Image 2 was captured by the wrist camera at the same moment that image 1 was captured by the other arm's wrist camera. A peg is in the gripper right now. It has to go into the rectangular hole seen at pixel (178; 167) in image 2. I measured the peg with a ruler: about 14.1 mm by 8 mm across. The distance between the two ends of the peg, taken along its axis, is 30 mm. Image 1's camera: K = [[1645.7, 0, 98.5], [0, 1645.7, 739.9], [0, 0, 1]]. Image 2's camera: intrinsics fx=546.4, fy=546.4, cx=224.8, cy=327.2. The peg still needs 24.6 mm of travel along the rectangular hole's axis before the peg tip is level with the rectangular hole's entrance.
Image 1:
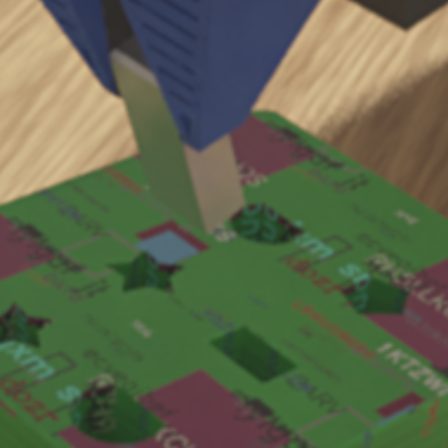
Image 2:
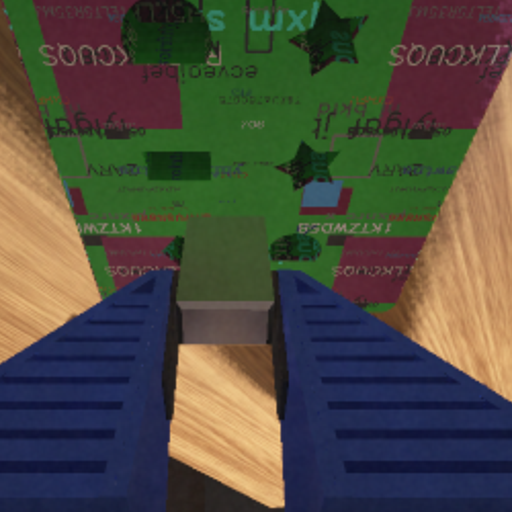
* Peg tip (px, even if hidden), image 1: [198, 203]
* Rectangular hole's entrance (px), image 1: [253, 352]
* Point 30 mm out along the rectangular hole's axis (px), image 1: [274, 191]
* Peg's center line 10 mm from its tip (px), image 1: [185, 156]
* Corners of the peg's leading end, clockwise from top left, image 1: [159, 198], [188, 174], [238, 209], [209, 233]
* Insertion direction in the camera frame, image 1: [-0.04, 0.66, 0.75]
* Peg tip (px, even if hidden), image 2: [226, 233]
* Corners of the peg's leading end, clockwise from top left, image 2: [192, 218], [259, 218], [258, 248], [194, 248]
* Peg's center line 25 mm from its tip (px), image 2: [225, 309]
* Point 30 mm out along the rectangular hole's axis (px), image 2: [171, 275]
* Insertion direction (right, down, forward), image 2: [0.00, -0.85, 0.53]
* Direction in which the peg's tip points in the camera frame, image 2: [0.01, -0.60, 0.80]
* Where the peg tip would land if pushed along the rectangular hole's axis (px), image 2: [226, 146]
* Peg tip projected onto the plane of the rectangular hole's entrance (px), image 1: [186, 334]
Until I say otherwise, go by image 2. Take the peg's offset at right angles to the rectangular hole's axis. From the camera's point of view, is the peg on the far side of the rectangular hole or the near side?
The near side
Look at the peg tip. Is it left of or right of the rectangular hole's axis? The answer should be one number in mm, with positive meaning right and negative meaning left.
+10.2
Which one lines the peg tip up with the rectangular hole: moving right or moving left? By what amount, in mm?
Left, 10.2 mm
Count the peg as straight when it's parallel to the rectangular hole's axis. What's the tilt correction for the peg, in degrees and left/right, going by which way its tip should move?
2° left
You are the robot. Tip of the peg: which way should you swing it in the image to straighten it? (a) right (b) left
b
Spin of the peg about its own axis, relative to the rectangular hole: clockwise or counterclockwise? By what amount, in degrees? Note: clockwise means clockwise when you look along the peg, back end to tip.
0°
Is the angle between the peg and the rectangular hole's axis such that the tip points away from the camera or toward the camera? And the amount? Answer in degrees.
Away, 21°
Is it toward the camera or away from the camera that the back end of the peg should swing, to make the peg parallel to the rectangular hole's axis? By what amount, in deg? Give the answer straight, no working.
Away, 21°
